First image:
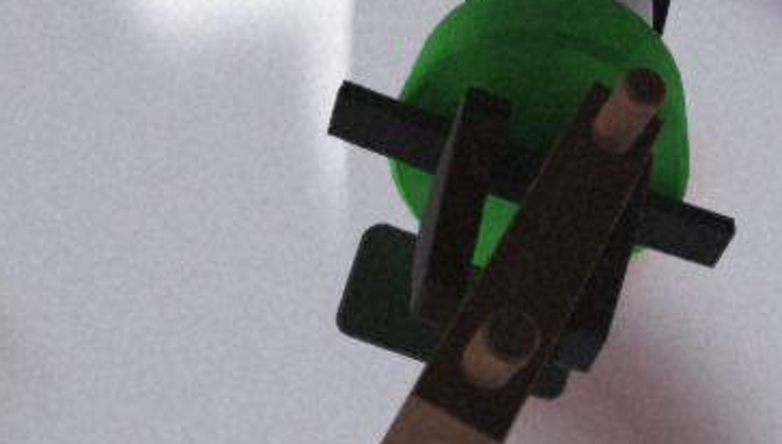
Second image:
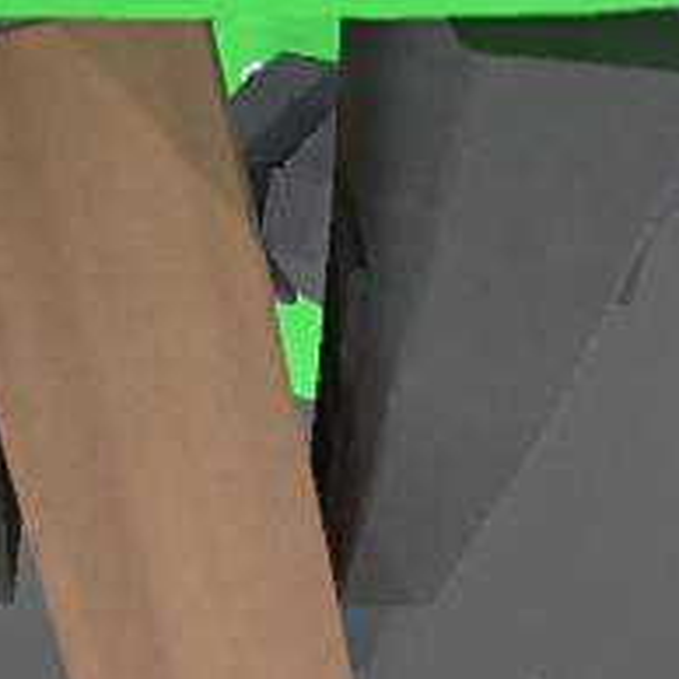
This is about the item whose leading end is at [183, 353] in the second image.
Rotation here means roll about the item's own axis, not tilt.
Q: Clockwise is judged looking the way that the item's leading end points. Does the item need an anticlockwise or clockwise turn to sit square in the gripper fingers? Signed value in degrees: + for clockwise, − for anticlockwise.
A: 13

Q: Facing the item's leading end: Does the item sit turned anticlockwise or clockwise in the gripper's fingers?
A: clockwise

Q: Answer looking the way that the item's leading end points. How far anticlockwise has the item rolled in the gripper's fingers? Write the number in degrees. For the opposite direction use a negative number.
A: 13

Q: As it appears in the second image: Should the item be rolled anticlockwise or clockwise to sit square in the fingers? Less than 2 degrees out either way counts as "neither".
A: clockwise
